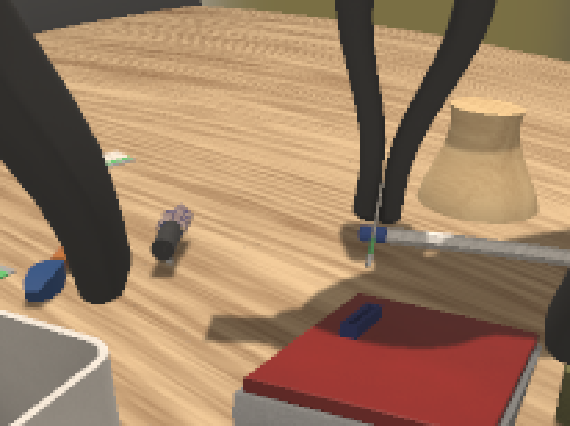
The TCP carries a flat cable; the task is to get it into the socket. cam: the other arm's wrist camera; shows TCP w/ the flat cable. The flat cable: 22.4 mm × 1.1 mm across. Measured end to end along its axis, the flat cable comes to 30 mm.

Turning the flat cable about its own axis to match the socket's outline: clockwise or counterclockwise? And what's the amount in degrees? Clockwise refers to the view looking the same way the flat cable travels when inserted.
19 deg clockwise
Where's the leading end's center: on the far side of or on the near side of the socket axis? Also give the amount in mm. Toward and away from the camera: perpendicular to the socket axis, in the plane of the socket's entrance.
Can't tell exactly from this view: probably between 10.0 mm to the near side and 4.0 mm to the far side. I'd look again from closer, or from another side.
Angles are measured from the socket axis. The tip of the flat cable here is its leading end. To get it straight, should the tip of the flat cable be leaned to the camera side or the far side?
Lean it 18° to the far side.
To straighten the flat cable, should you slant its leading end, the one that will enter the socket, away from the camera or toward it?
away
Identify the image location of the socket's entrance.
(362, 314)
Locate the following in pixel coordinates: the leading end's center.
(367, 266)
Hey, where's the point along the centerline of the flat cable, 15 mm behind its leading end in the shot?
(374, 225)
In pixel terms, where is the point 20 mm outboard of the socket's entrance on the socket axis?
(368, 261)
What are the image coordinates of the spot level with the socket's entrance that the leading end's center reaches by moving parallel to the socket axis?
(362, 317)
